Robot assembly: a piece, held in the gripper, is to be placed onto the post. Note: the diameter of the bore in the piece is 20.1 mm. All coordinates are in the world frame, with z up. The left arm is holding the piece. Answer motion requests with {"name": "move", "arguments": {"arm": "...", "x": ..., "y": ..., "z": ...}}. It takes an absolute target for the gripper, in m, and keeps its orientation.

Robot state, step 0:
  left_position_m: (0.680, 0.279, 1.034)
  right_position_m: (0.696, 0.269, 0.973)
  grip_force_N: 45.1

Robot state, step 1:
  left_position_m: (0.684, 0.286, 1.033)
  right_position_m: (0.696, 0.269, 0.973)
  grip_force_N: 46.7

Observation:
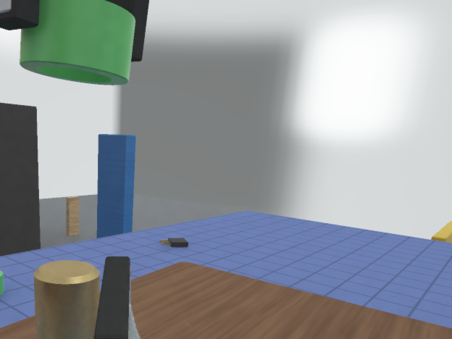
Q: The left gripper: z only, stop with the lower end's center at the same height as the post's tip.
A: {"name": "move", "arguments": {"arm": "left", "x": 0.684, "y": 0.286, "z": 0.979}}
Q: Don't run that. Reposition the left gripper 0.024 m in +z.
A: {"name": "move", "arguments": {"arm": "left", "x": 0.684, "y": 0.286, "z": 1.057}}
